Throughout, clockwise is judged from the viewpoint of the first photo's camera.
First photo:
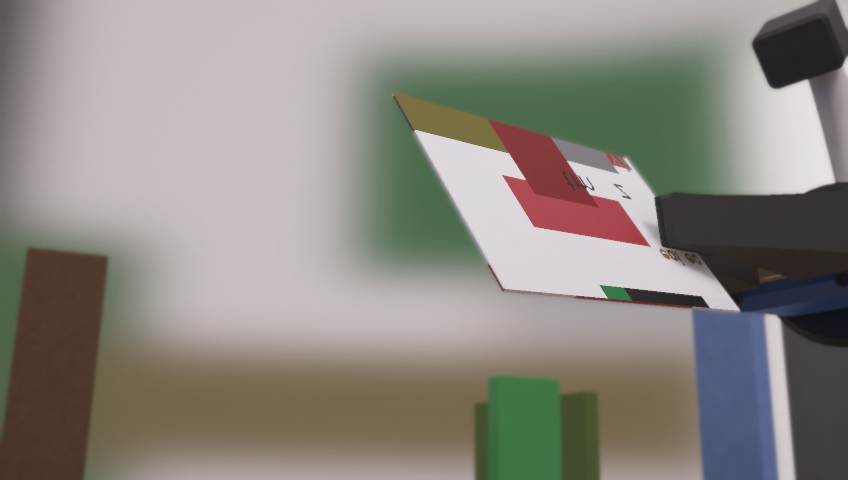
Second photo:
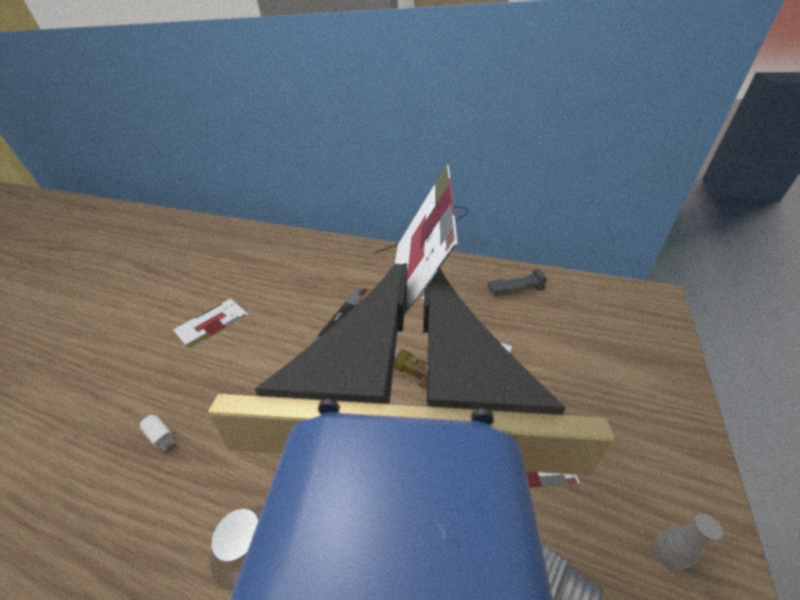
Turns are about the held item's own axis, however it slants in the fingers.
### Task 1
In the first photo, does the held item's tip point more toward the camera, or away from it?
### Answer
Toward

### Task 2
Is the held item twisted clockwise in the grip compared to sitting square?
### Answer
No
